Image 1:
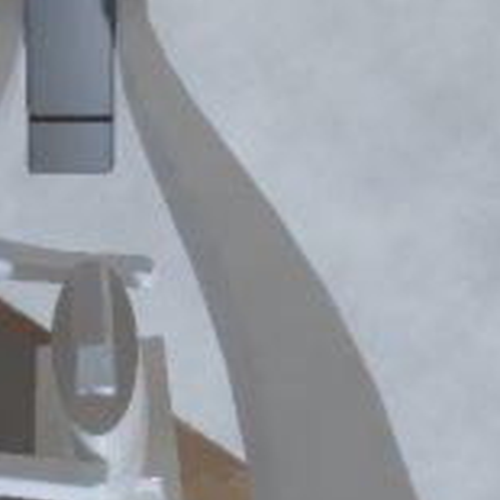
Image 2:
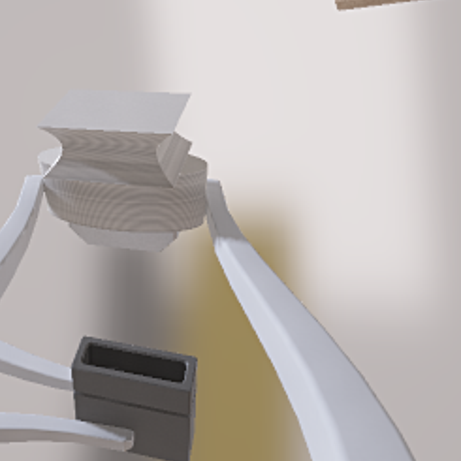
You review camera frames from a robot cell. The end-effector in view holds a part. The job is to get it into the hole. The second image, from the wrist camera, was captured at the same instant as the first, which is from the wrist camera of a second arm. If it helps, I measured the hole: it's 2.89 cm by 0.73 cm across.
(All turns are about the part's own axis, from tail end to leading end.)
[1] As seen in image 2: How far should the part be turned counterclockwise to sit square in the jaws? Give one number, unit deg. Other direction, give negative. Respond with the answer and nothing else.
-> 15
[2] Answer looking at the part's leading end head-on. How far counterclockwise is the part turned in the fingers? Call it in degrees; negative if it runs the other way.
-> 15
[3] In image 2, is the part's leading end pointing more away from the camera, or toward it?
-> Away
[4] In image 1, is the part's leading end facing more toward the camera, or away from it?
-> Toward
